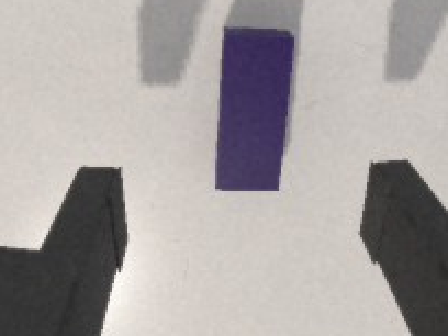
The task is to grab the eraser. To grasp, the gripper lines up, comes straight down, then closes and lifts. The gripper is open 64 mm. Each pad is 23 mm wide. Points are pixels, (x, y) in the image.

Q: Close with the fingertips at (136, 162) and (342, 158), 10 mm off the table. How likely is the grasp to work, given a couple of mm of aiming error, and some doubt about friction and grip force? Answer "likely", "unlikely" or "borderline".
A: borderline
